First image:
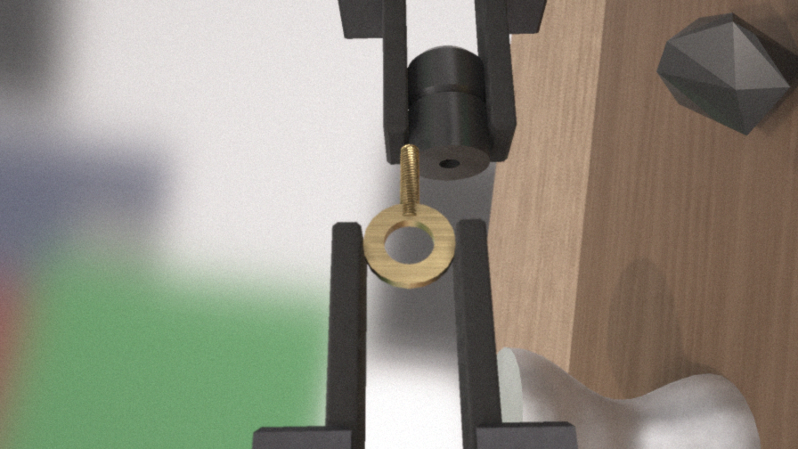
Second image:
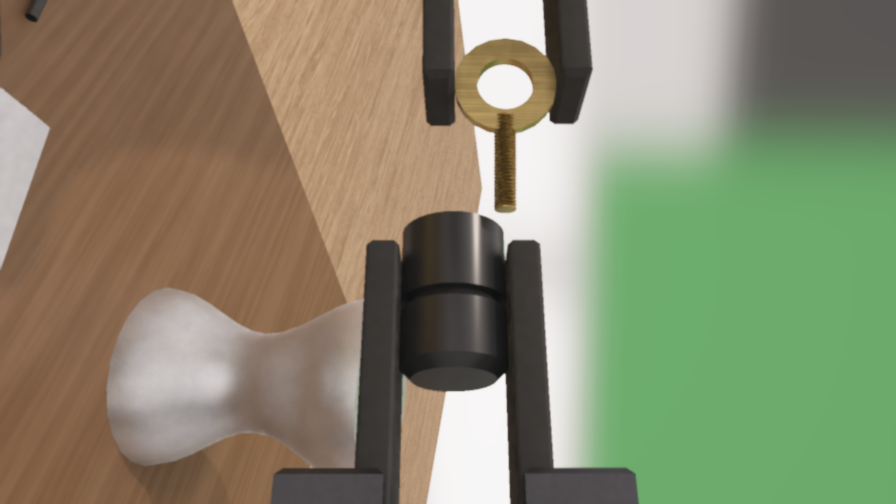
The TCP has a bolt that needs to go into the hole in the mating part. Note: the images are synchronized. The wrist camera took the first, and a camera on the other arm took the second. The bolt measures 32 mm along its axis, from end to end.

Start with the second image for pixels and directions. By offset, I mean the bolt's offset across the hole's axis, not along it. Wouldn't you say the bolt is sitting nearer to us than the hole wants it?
Yes
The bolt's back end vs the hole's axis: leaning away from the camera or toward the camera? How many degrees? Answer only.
10 deg toward
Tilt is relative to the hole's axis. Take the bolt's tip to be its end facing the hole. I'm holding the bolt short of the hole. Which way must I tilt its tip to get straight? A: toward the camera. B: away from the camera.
A
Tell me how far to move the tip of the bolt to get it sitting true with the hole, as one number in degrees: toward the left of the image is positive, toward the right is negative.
-2°
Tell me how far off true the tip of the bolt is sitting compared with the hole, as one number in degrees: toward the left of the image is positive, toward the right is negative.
2°
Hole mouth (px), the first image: (449, 163)
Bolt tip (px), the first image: (409, 149)
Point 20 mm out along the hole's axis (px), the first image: (453, 249)
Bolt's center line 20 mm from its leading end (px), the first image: (409, 231)
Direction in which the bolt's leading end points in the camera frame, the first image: [0.01, -0.86, 0.52]
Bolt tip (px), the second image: (505, 210)
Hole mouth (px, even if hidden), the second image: (453, 235)
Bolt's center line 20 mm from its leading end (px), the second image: (505, 101)
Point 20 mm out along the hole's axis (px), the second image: (452, 141)
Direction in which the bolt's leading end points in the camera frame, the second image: [-0.02, 0.96, -0.27]
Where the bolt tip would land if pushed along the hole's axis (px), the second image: (505, 212)
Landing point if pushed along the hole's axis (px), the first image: (409, 147)
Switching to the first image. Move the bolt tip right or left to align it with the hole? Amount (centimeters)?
0.8 cm right
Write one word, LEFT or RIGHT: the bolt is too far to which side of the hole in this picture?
LEFT
